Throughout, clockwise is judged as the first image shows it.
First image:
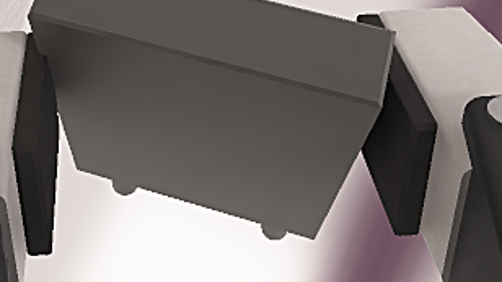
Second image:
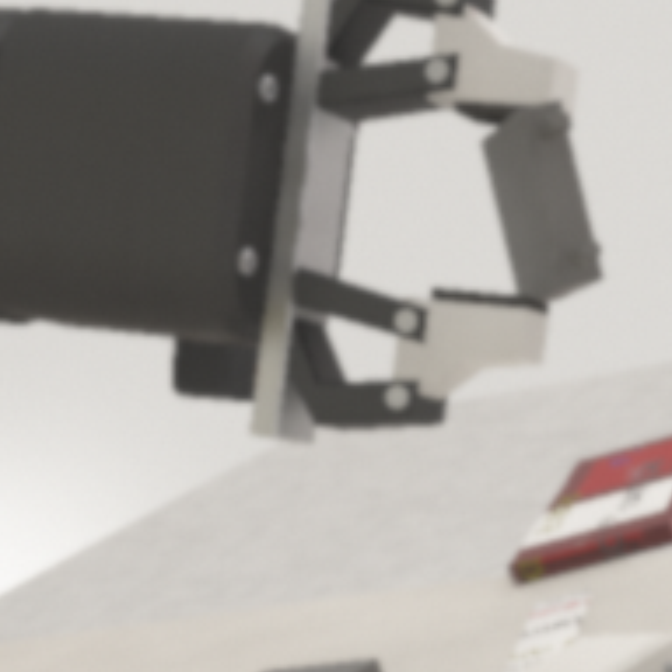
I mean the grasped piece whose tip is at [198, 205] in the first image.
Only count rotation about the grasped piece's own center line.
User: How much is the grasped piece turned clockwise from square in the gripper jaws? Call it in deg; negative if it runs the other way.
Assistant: +20.7
